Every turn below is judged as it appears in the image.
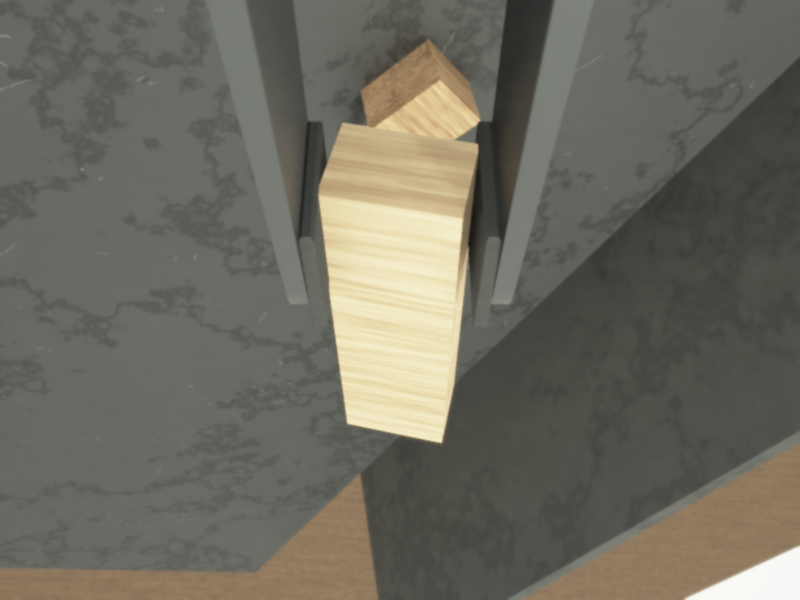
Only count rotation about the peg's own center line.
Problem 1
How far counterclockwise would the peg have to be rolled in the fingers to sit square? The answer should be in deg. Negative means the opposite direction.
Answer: 13
